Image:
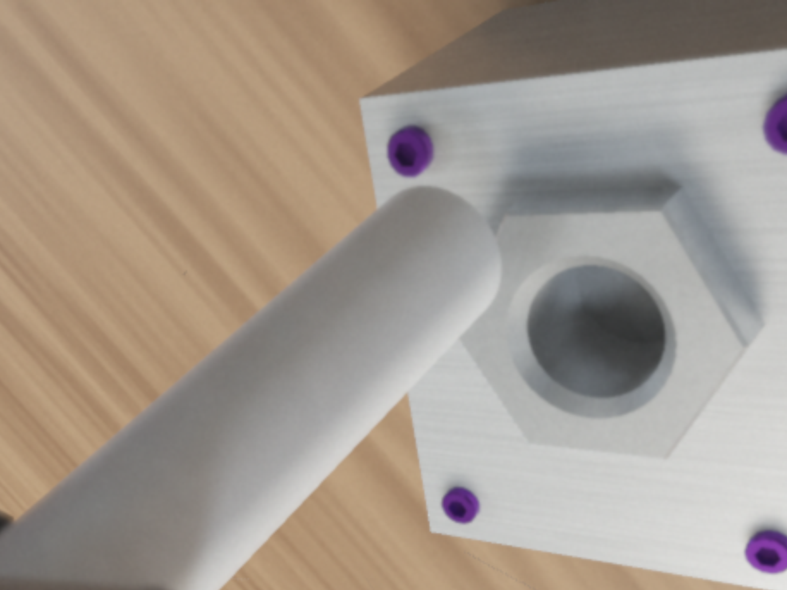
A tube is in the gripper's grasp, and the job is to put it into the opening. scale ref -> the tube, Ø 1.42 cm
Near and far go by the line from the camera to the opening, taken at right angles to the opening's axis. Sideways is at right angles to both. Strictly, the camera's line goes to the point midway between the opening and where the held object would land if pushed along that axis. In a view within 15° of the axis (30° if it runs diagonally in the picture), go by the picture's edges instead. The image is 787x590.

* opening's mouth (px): (587,340)
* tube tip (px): (434,257)
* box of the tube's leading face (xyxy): [372, 186, 501, 323]
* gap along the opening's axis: 7.1 mm
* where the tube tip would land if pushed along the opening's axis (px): (468,228)
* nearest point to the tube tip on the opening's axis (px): (558,373)
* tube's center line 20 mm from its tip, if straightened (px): (324,350)
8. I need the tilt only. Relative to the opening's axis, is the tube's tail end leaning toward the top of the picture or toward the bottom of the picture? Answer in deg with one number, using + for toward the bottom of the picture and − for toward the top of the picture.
+2
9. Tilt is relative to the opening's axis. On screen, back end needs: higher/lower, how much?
Higher, 2°
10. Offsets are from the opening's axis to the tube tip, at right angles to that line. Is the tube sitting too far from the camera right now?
Yes
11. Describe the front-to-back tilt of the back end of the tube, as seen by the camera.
Leaning away from the camera
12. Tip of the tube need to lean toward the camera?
No
